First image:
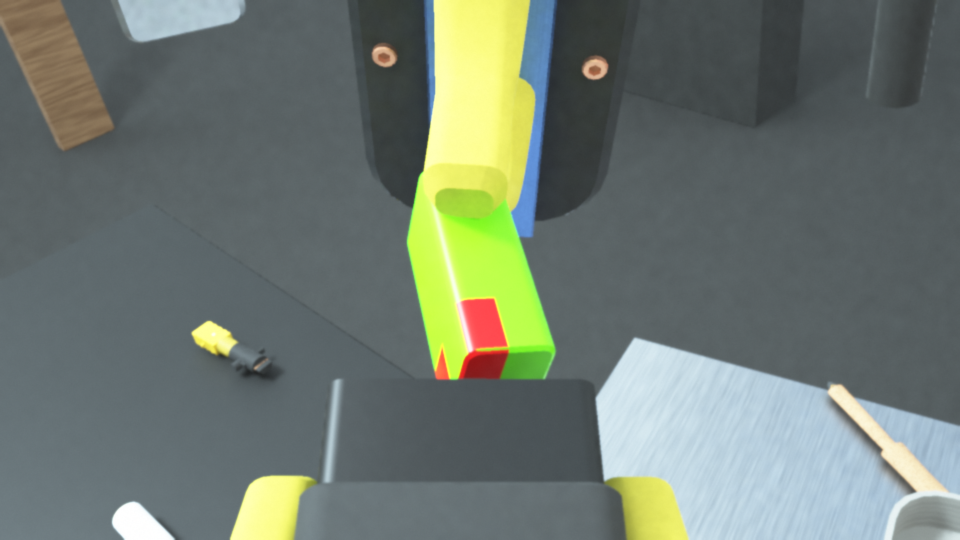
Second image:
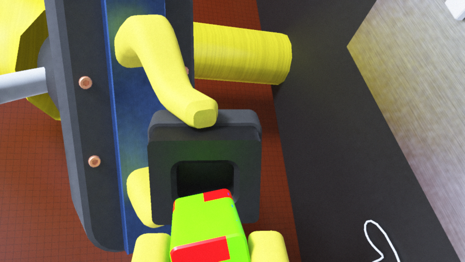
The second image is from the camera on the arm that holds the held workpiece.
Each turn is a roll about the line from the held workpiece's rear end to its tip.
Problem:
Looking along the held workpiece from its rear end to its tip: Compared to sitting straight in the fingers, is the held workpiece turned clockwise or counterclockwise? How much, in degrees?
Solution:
11° counterclockwise
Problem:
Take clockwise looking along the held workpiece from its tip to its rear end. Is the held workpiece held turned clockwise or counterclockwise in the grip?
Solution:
Clockwise
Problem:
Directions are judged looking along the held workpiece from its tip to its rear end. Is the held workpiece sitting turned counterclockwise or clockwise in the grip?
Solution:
Clockwise
